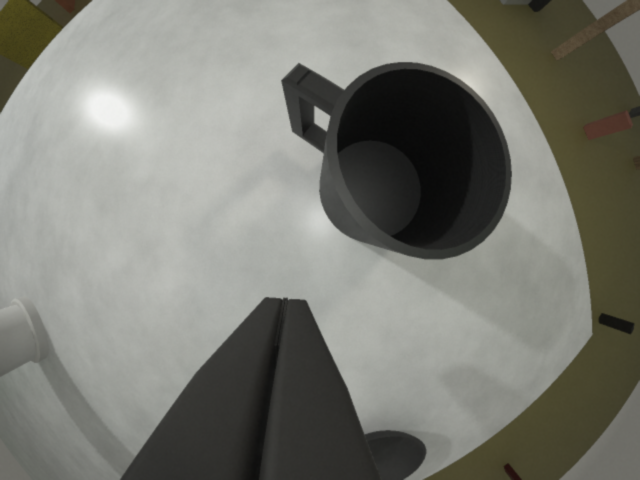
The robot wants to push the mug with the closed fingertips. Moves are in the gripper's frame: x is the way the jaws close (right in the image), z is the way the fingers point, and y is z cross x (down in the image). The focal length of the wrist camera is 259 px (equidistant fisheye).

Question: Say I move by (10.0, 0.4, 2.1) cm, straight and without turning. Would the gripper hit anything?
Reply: No

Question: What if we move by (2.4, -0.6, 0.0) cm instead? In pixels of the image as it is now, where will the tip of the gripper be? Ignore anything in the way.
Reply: (341, 302)

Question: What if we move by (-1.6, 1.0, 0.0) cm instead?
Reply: (251, 324)
